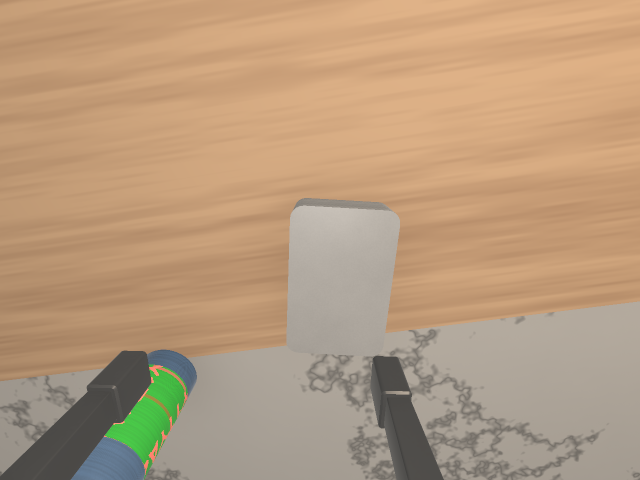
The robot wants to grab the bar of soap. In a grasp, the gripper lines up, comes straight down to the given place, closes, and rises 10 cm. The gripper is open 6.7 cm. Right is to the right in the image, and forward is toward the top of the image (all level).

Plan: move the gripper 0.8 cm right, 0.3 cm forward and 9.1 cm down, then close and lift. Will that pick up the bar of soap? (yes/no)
no
